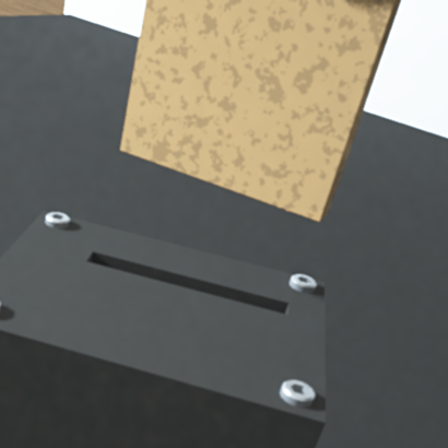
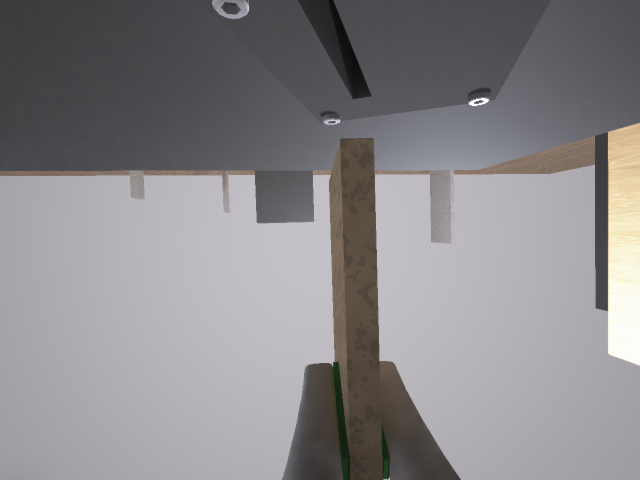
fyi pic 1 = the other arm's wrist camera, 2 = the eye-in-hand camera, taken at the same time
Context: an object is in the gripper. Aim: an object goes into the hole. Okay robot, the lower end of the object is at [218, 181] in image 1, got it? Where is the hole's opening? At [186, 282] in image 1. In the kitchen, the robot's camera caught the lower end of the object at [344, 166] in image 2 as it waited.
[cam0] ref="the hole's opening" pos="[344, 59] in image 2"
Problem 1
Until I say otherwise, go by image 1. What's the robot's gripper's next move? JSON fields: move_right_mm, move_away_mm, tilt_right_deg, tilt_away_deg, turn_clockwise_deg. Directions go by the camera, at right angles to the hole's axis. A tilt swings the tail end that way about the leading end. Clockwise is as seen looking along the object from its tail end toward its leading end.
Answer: {"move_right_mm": -1.3, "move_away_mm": -0.3, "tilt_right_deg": 0, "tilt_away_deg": 0, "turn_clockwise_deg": -18}
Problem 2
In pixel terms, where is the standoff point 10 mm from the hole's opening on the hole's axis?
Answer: [196, 243]
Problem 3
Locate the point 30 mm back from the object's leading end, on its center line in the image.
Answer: [255, 33]
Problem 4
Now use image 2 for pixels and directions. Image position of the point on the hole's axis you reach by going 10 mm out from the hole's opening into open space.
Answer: [345, 102]
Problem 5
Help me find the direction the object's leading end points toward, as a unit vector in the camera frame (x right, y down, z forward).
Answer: [-0.03, -1.00, -0.04]
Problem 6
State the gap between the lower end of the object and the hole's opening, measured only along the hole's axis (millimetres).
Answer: 25.0 mm
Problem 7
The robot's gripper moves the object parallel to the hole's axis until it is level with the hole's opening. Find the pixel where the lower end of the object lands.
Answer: [341, 57]
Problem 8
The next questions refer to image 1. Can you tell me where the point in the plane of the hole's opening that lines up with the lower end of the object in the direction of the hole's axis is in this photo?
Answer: [192, 282]
